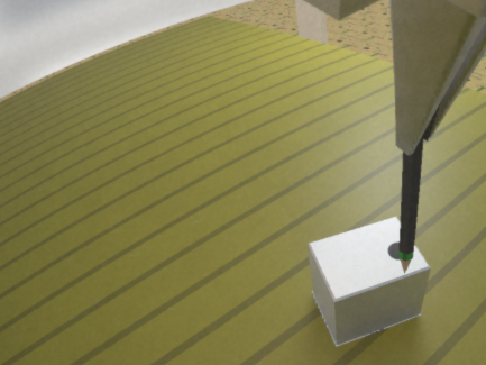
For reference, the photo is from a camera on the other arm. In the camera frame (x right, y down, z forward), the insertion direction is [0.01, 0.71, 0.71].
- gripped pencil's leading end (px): [404, 272]
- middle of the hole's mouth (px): [399, 251]
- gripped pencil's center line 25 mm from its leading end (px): [406, 250]
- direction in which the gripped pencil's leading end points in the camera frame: [0.07, 0.62, 0.78]
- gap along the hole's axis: 13 mm
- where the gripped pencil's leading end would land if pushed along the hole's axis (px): [402, 285]

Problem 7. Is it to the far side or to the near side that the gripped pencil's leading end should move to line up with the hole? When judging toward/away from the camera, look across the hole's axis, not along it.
far side

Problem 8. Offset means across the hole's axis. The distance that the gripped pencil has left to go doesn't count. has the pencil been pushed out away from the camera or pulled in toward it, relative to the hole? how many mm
pulled in toward the camera, 27 mm

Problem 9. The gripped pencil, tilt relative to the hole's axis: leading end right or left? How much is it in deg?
2° right

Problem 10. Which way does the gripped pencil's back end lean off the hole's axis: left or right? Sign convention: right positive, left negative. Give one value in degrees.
-2

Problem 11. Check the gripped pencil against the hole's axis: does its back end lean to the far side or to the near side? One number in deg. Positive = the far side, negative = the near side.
-7
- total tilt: 8°
